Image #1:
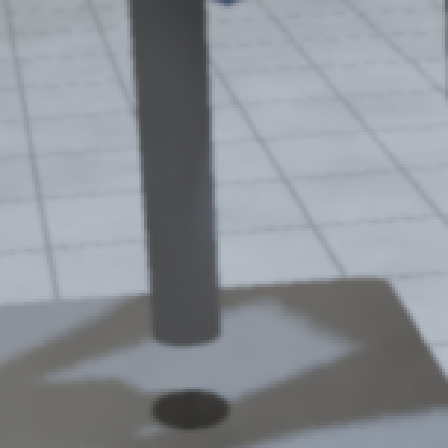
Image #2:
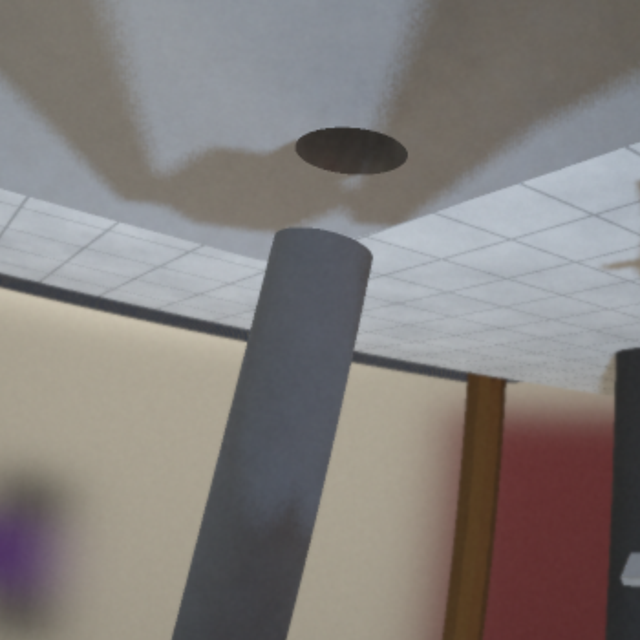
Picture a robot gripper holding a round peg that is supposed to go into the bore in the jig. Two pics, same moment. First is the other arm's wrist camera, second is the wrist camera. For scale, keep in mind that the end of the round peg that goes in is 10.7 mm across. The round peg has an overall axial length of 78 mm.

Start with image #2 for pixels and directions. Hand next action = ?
Swing the round peg's rear end 7° right and 3° to the far side, pivoting on its leading end. Shift the round peg 2.1 mm right and 1.5 mm to the far side. Then push it straight in.
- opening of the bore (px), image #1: (190, 409)
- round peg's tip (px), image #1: (187, 334)
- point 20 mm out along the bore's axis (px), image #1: (187, 293)
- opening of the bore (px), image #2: (351, 152)
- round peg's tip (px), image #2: (323, 248)
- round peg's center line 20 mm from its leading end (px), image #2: (279, 435)
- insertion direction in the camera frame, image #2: [0.11, -0.94, 0.32]
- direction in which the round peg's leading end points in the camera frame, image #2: [0.23, -0.90, 0.36]
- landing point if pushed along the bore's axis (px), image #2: (332, 145)
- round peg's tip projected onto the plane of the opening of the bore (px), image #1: (189, 401)
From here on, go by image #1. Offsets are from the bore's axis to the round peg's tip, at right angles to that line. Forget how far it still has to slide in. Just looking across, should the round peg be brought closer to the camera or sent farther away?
closer
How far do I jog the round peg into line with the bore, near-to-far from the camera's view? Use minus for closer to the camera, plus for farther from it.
-2.6 mm
